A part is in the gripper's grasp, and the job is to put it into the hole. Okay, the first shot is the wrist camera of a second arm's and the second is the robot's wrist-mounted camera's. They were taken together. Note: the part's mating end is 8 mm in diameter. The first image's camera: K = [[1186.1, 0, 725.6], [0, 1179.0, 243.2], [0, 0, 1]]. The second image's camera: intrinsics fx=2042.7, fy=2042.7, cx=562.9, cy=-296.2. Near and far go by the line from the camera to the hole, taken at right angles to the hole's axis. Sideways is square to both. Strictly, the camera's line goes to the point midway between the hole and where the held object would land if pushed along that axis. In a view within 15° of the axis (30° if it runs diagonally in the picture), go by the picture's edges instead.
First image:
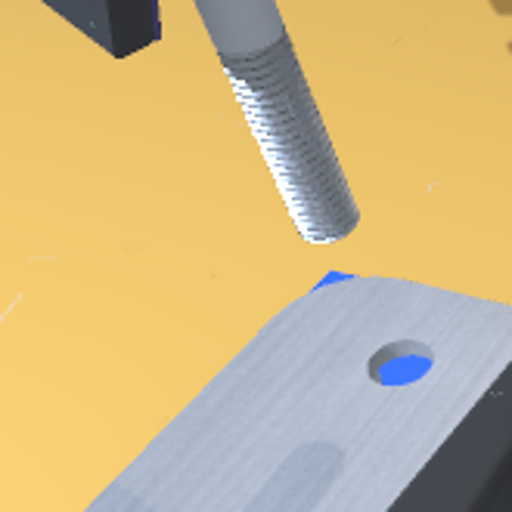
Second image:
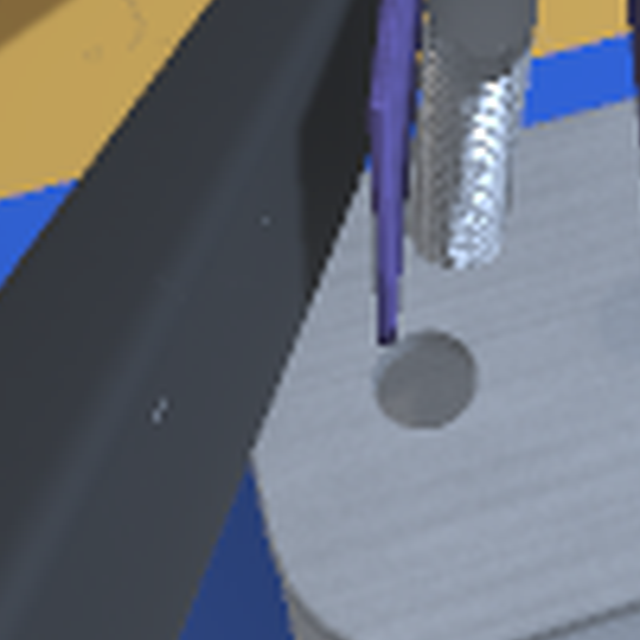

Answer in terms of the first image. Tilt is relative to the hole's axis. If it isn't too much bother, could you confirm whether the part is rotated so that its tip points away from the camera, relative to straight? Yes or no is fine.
Yes

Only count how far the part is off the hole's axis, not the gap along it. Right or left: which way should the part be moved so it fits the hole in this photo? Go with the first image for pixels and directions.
right

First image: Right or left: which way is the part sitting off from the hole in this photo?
left

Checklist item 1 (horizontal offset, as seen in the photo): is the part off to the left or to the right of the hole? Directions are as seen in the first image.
Left

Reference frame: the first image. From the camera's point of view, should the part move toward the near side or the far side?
Toward the far side.

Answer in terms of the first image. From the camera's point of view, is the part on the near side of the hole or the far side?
The near side.

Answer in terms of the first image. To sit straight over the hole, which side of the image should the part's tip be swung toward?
Left
